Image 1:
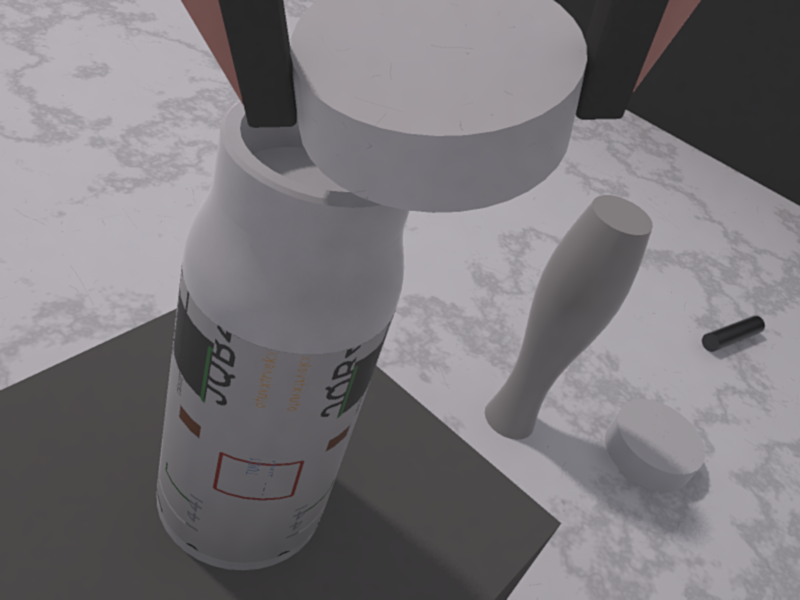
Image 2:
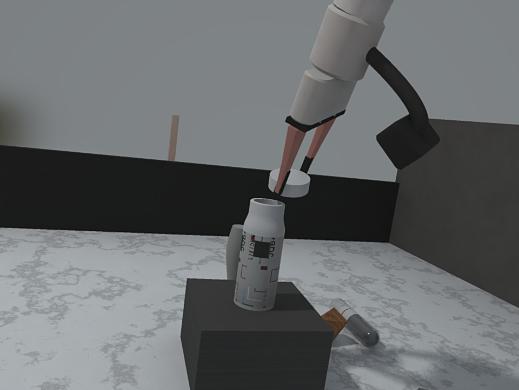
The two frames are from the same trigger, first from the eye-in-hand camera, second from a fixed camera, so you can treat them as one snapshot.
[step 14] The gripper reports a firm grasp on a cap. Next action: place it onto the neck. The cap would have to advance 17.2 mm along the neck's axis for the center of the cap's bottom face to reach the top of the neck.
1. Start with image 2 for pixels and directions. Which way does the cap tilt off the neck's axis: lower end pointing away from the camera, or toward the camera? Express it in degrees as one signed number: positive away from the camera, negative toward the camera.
+17
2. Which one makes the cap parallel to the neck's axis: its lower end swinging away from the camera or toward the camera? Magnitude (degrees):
17 degrees toward
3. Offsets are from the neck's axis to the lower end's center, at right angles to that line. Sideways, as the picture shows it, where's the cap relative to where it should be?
Too far right
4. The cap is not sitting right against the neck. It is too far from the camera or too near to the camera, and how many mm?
Too far from the camera, by 6.6 mm.
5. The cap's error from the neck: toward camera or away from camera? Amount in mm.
Away from camera, 6.6 mm.
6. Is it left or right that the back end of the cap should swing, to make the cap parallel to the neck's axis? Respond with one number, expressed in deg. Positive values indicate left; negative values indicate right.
0
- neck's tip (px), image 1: (324, 141)
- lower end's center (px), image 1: (434, 119)
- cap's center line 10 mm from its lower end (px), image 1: (437, 67)
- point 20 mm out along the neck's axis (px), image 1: (347, 43)
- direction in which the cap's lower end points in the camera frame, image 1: [-0.01, 0.64, 0.77]
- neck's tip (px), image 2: (267, 201)
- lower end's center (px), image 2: (288, 188)
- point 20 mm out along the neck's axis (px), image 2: (270, 184)
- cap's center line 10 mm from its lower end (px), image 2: (289, 180)
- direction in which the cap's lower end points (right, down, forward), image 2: [-0.11, 0.89, 0.45]
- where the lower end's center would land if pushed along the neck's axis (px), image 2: (286, 203)
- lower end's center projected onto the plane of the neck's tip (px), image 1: (407, 202)
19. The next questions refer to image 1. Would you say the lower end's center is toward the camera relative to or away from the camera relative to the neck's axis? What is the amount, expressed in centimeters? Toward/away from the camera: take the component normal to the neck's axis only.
1.22 cm toward
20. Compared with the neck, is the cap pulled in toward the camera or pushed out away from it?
Pulled in
